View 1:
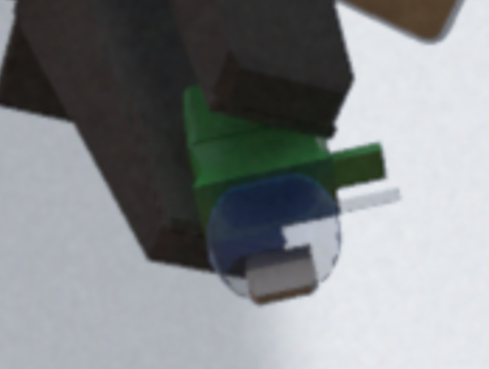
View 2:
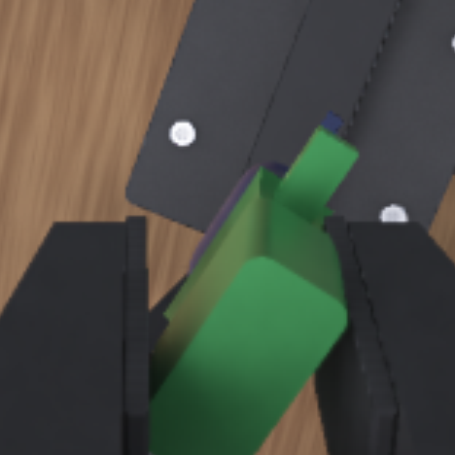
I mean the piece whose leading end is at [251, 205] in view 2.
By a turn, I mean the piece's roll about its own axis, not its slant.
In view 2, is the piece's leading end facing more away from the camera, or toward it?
away
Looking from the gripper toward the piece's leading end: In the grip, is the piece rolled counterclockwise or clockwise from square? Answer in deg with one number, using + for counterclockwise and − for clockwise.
-31.7
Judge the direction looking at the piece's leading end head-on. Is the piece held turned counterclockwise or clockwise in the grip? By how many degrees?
counterclockwise, 31.7 degrees
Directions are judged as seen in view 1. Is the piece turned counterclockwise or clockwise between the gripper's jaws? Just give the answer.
counterclockwise
